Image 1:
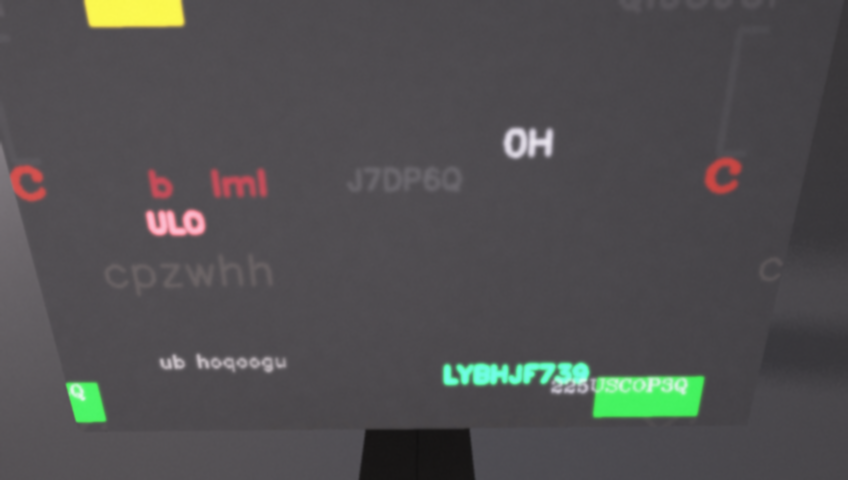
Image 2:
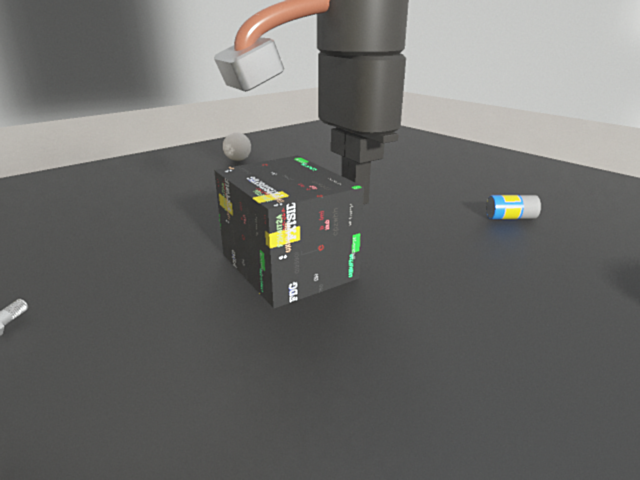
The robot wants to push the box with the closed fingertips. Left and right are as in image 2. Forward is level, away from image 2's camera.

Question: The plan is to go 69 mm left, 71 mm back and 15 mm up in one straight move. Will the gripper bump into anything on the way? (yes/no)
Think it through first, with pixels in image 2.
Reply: Path of the gripper's tip: (354, 201) to (273, 217)
Height above the table: 47 mm to 62 mm
After 22 mm, a finger hits the box at (330, 170).
Answer: yes
